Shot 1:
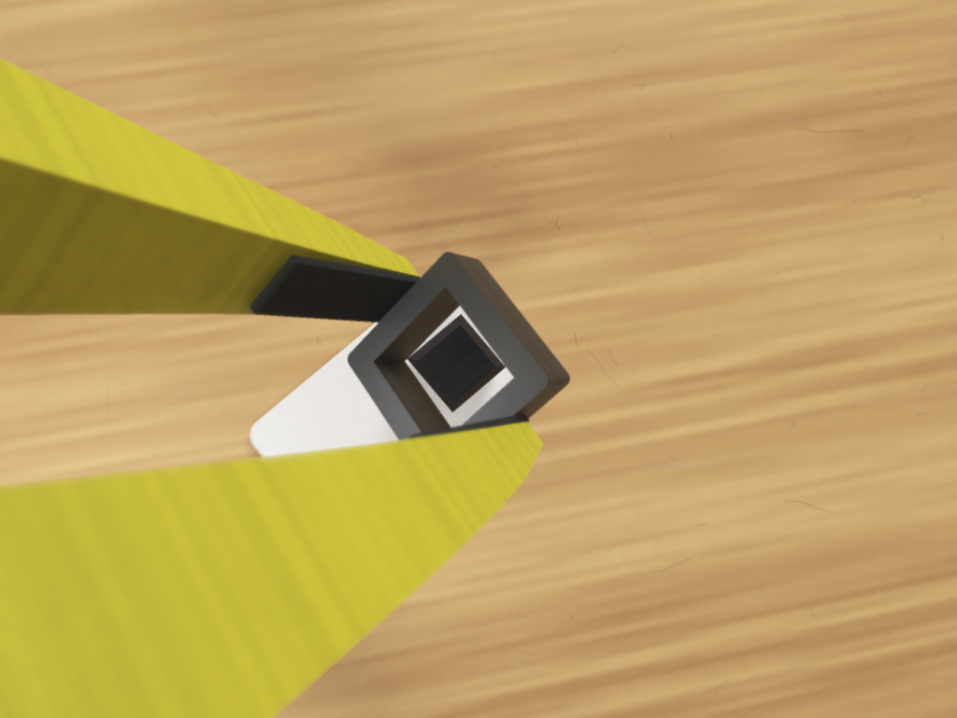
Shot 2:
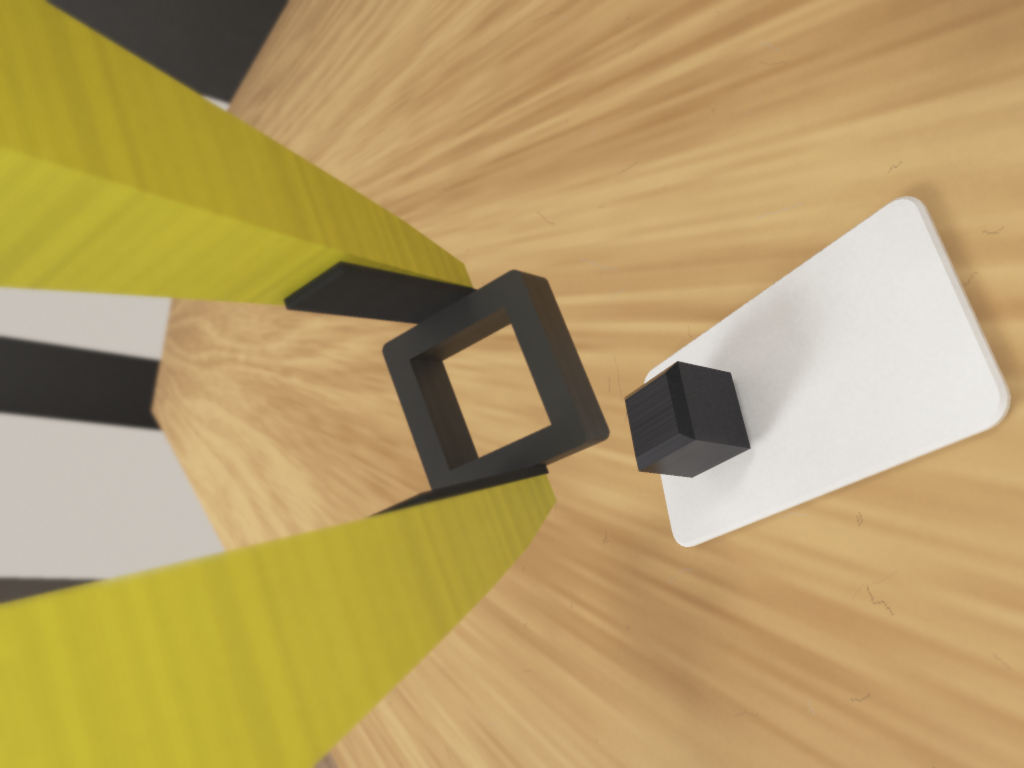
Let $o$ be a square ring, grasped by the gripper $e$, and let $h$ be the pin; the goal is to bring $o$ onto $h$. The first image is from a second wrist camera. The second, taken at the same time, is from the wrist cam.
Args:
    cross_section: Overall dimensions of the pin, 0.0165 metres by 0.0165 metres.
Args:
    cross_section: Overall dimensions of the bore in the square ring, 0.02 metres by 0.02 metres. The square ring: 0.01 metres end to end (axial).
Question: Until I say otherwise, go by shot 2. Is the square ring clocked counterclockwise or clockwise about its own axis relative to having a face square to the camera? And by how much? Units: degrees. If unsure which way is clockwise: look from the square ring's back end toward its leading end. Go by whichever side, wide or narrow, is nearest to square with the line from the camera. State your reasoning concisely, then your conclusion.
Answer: Across its leading end, its midline runs from [476, 313] to [537, 469]
Square to the camera, that would run from [504, 304] to [509, 474]
So it's rolled about 22° counterclockwise
Final answer: 22° counterclockwise

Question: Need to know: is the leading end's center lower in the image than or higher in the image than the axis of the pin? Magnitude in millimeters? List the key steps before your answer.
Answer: Leading end at [506, 389], pin at [650, 415]
Gap along the axis ≈ 32.2 mm
Pushed straight on, it lands at [650, 414]
Its miss has a component of 1.8 px up in the image
Scale that way ≈ 5.17 px/mm
Offset = 1.8 / 5.17 = 0.3 mm
Final answer: 0.3 mm higher

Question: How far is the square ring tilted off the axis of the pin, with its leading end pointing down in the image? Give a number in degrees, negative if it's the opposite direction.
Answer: -5

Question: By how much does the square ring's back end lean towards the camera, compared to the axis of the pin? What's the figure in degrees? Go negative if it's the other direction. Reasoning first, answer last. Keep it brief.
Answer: If it were straight, the square ring would be seen about 61° from end-on
It's seen about 29° from end-on
Its back end leans 61 - 29 = 32° towards the camera, so its leading end points away from the camera
Final answer: 32
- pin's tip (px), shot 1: [457, 363]
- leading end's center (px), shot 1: [468, 368]
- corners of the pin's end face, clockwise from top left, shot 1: [418, 360], [460, 324], [495, 366], [454, 401]
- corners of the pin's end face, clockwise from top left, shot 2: [624, 400], [665, 372], [678, 433], [635, 458]
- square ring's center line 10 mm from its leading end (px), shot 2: [477, 390]
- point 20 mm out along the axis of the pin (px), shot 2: [564, 401]
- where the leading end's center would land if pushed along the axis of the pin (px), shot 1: [457, 364]
